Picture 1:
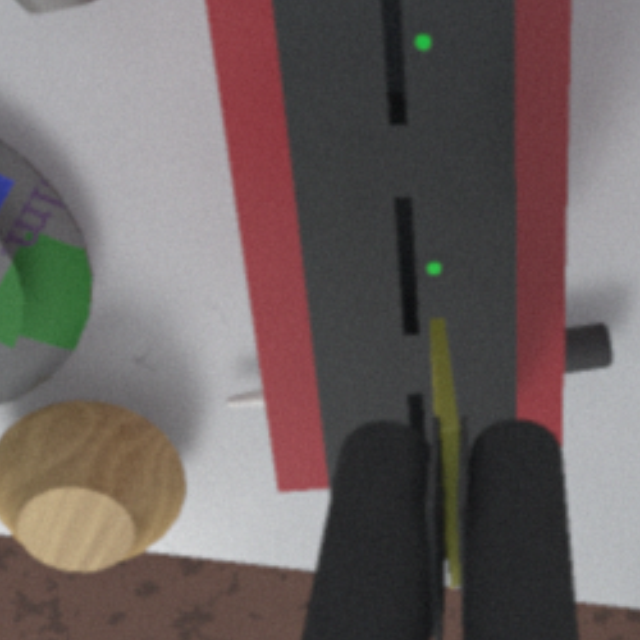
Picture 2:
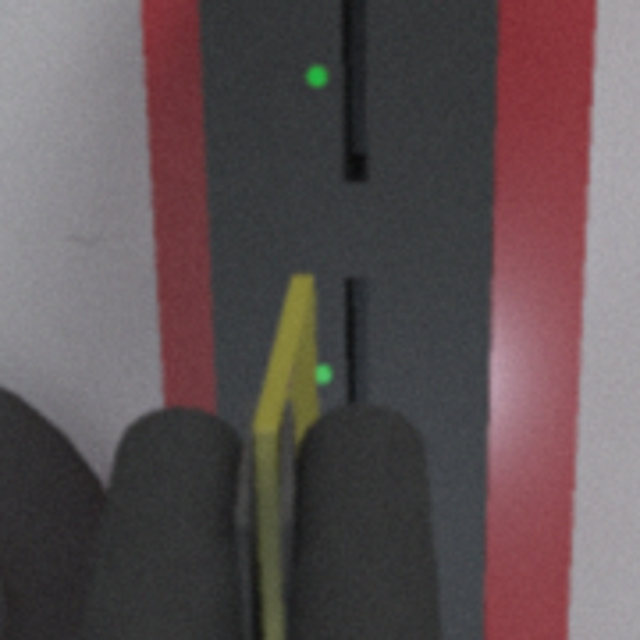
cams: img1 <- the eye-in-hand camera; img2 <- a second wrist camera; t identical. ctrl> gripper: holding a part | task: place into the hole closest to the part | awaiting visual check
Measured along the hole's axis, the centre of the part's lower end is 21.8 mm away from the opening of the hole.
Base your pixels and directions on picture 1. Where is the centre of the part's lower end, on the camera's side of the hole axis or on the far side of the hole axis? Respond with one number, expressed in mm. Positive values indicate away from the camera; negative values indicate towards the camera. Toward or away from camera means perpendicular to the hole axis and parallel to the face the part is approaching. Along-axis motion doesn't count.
+9
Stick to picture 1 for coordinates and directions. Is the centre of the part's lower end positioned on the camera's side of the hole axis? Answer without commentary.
no
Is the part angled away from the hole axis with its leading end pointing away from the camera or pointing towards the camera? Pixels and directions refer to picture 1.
away
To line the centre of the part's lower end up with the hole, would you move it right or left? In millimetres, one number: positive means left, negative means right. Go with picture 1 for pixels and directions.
+3
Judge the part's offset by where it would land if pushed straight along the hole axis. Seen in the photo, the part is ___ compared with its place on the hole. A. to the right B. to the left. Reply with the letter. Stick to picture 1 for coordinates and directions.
A
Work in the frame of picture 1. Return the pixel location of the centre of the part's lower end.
(440, 391)
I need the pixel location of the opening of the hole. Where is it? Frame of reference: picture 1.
(407, 268)
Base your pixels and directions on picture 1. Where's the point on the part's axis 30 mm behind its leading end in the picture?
(453, 502)
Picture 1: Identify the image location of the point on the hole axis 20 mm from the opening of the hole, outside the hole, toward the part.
(413, 336)
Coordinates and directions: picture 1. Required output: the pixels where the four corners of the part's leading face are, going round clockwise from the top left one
(429, 318), (444, 317), (451, 460), (437, 461)
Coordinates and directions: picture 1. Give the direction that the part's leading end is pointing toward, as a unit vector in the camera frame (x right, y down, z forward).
[-0.17, -0.50, 0.85]
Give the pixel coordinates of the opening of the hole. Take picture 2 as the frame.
(357, 374)
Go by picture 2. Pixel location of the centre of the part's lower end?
(306, 376)
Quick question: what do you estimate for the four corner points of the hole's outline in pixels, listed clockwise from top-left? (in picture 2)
(344, 277), (368, 277), (369, 467), (347, 466)
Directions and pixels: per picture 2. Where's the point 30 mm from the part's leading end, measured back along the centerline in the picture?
(273, 531)
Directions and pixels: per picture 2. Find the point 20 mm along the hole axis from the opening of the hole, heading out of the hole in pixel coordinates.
(342, 443)
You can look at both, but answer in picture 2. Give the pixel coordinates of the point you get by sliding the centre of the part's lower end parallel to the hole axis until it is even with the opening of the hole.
(327, 305)
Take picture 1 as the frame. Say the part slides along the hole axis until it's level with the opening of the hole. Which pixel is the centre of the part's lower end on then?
(432, 315)
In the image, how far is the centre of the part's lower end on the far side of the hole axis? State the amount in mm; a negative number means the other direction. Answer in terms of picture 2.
-8
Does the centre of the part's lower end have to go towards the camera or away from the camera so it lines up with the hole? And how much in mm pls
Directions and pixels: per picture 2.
away, 8 mm
